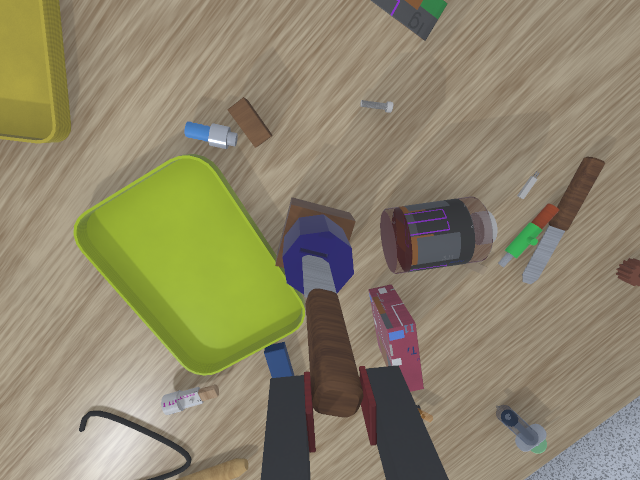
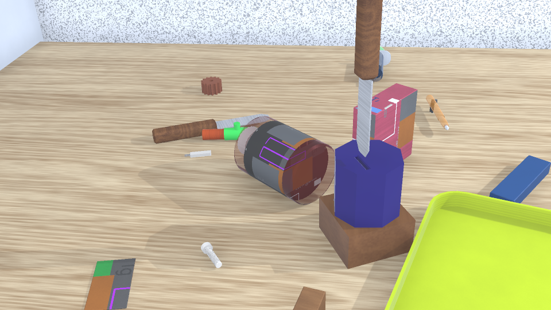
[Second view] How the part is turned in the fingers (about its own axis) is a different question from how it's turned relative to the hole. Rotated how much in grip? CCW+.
-19°

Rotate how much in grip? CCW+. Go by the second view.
+19°
